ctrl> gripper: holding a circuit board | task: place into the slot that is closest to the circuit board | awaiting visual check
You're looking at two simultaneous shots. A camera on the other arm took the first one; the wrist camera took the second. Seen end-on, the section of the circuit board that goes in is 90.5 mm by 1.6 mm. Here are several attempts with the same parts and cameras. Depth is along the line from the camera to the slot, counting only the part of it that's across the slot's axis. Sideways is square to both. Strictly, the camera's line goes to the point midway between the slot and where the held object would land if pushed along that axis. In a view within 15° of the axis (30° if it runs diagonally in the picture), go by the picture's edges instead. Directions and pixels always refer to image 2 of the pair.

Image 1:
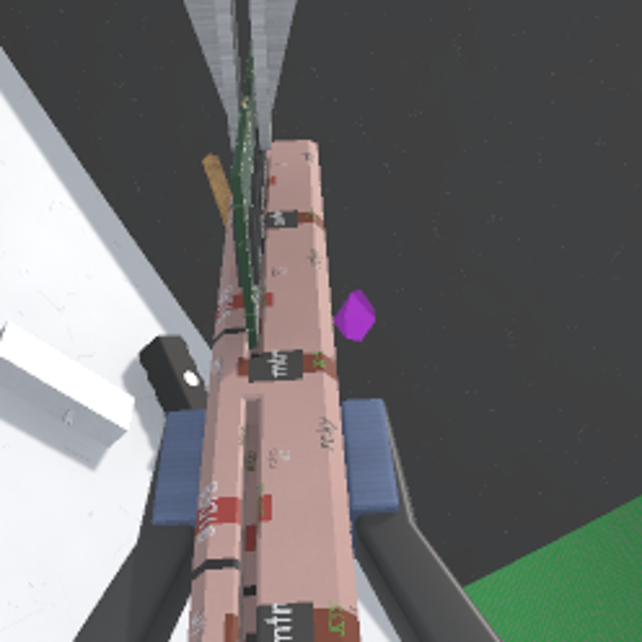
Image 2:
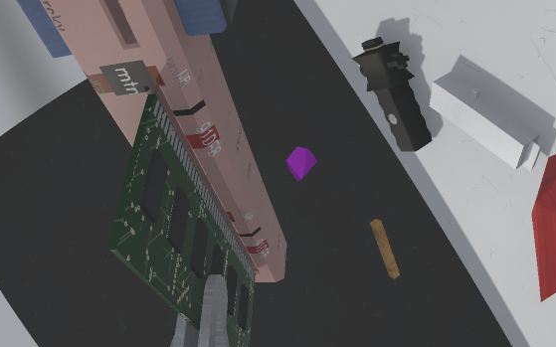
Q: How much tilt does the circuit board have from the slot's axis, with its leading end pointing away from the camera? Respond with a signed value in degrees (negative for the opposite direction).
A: 0

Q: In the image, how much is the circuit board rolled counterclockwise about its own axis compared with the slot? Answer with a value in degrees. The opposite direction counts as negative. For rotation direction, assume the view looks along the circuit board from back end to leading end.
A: 0

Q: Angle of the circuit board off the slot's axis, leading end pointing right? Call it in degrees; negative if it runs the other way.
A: 0

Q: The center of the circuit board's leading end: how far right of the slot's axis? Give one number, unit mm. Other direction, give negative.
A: 0

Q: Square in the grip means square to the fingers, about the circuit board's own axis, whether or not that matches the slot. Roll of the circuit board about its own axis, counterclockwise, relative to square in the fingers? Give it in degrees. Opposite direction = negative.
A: 0

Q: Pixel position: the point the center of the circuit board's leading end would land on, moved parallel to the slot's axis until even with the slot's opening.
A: (215, 202)

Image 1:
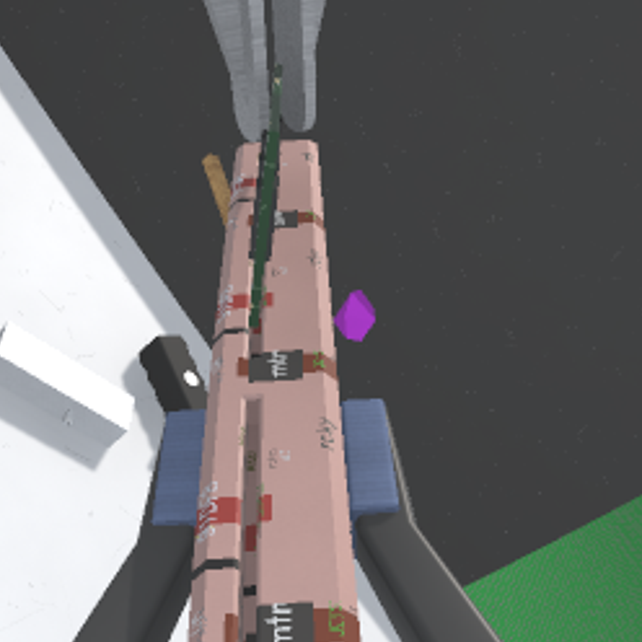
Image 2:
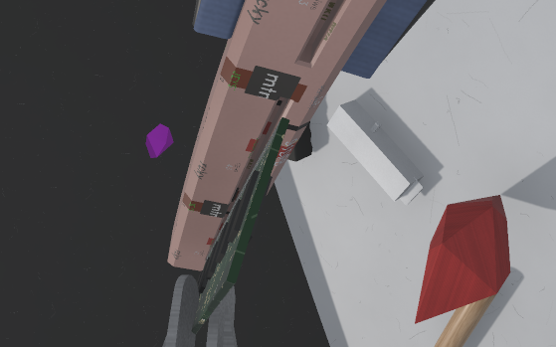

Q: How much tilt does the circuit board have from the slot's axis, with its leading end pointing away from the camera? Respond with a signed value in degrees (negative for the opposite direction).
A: -4

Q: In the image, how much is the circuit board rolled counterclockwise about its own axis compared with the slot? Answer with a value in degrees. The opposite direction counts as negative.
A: -1

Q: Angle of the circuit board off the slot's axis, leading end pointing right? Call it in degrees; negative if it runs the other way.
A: +10

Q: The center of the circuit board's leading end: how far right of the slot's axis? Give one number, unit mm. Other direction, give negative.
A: 0

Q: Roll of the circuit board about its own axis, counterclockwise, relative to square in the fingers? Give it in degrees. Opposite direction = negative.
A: -27

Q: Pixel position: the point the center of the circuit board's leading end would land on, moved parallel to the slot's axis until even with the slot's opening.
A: (238, 186)
